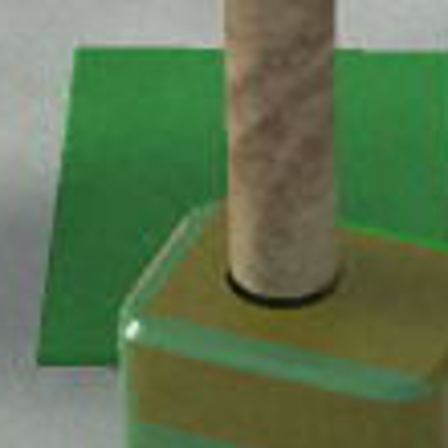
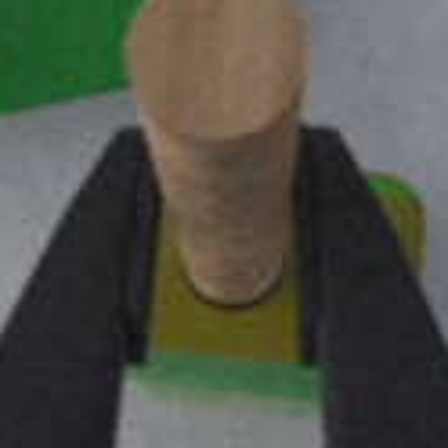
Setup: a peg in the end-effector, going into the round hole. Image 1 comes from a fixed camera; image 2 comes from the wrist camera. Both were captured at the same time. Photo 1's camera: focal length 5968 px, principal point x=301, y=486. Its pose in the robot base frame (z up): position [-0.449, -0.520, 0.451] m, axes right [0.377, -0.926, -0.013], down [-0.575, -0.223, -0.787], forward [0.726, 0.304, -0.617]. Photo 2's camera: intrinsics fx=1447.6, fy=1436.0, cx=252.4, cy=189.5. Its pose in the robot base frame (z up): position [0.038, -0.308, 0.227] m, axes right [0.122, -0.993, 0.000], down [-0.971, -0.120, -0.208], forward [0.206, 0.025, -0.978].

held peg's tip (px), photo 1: x=284, y=265
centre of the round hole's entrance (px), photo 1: x=283, y=275
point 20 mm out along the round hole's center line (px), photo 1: x=281, y=133
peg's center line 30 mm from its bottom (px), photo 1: x=280, y=51
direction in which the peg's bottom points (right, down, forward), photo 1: [0.01, 0.79, 0.62]
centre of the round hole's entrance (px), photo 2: x=233, y=259
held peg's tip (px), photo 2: x=233, y=255
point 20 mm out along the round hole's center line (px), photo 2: x=231, y=232
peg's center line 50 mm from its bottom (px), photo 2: x=226, y=171
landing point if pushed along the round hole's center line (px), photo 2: x=233, y=256
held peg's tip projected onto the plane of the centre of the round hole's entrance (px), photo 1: x=284, y=273
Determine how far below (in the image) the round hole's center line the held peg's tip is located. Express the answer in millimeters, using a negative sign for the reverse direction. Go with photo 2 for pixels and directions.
-0.4
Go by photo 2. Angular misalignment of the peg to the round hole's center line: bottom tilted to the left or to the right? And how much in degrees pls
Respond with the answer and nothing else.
0°
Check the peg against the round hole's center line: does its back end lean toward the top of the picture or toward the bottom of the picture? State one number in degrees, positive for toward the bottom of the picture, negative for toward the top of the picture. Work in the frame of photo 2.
0
